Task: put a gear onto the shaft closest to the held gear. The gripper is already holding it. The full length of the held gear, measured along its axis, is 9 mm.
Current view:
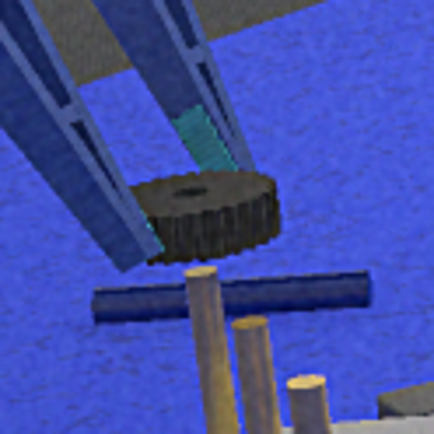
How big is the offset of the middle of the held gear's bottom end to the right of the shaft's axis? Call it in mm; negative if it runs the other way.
0
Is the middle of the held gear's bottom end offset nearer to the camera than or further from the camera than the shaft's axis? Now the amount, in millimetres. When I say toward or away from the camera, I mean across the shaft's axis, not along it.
Can't tell exactly from this view: probably between 8 mm nearer and 3 mm further. A closer look or another angle would help.
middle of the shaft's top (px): (200, 271)
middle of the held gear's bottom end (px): (196, 239)
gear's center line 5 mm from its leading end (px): (192, 214)
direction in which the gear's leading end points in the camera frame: [0.11, 0.96, 0.28]
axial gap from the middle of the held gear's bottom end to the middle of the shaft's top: 6 mm
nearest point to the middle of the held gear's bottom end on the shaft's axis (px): (196, 239)
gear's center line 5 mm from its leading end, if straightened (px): (192, 214)
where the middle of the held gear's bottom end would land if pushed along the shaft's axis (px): (200, 271)
